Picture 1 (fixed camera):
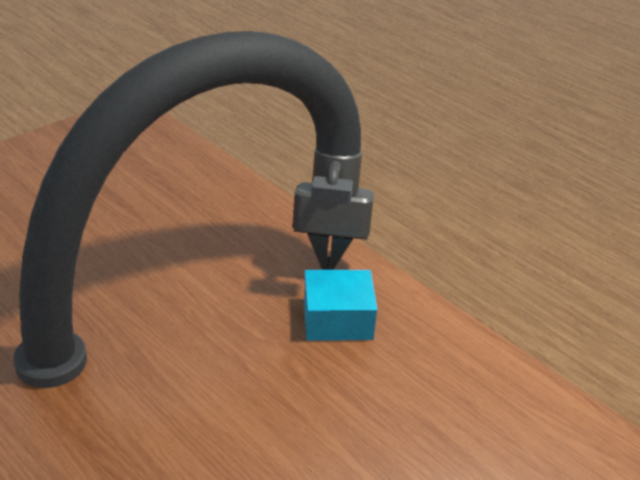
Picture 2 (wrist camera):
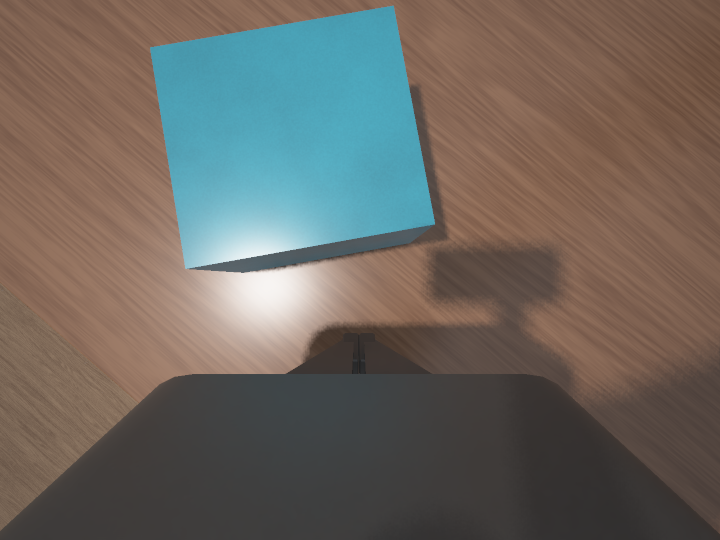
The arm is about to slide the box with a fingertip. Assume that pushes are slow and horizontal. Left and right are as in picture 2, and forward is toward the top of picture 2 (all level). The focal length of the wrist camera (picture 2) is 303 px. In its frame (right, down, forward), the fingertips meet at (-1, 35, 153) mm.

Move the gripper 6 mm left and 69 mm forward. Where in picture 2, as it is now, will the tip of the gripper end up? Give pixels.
(348, 204)

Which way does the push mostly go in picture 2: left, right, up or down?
up

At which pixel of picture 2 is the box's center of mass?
(304, 163)

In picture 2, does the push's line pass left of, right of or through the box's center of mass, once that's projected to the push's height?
Right of it

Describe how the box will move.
It slides, and turns counterclockwise by about 10° (seen from above).

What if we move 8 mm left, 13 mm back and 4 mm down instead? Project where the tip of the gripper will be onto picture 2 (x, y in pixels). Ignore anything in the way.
(344, 363)

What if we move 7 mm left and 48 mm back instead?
(344, 435)
